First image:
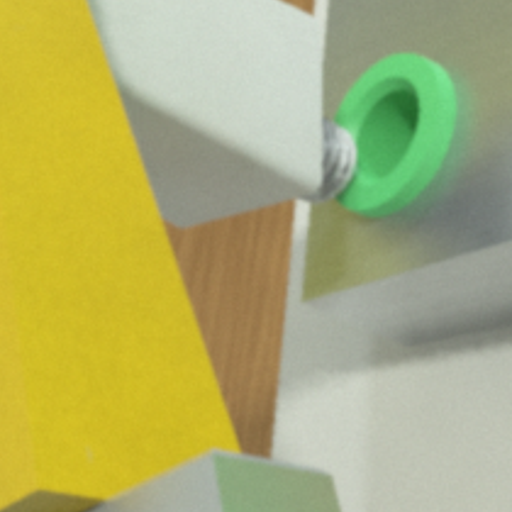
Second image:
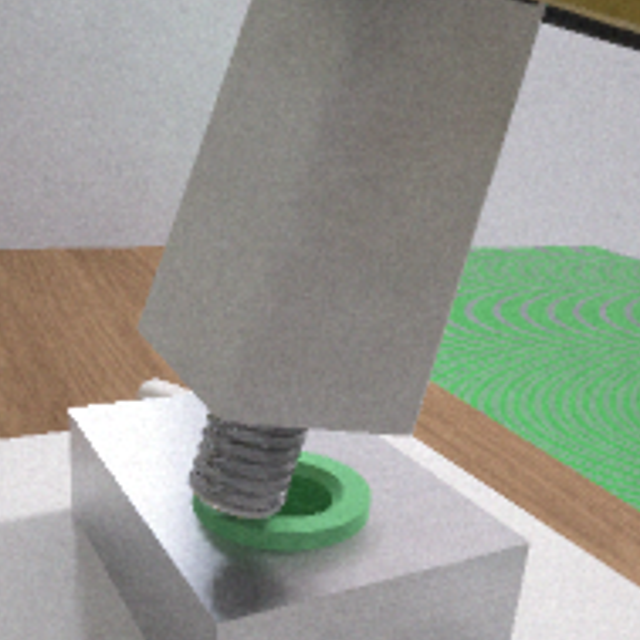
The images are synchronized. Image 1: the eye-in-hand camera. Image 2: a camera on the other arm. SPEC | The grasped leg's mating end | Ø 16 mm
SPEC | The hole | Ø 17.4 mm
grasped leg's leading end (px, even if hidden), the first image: (323, 164)
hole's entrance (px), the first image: (378, 130)
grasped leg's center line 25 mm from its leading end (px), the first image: (225, 114)
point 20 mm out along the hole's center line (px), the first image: (282, 87)
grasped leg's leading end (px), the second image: (234, 493)
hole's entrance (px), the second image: (282, 486)
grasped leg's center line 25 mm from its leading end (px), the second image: (282, 348)
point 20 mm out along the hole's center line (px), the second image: (290, 376)
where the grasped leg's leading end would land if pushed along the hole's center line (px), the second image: (233, 510)
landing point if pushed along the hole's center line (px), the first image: (336, 170)

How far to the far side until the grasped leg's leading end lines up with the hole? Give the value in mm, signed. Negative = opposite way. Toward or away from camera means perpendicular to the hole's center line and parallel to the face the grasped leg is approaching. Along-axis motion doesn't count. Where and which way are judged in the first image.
-7

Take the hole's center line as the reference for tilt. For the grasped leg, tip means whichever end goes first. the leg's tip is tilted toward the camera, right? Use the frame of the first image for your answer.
no

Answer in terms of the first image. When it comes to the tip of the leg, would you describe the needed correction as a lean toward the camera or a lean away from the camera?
Toward

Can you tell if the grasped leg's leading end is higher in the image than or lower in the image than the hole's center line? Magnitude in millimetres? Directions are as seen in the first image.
10 mm lower

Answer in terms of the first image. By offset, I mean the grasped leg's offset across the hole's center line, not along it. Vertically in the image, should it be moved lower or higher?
Higher

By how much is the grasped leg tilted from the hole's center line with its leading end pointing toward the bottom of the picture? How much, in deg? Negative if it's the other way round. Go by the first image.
+3

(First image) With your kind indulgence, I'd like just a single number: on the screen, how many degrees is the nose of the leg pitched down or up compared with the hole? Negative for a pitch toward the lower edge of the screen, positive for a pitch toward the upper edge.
-3°
